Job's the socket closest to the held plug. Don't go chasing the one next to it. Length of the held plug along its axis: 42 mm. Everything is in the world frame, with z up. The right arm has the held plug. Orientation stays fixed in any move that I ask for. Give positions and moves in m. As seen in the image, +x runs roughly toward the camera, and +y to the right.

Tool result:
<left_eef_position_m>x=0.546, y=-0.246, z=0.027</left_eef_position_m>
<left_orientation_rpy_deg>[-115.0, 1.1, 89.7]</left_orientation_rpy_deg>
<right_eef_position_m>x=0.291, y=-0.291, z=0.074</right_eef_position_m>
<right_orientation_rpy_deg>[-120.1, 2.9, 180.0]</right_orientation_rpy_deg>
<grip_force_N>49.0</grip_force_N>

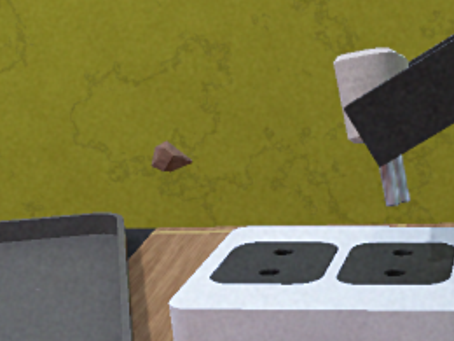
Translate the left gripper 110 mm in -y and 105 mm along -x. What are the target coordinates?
x=0.441, y=-0.356, z=0.027
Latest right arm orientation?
[-120.1, 2.9, 180.0]
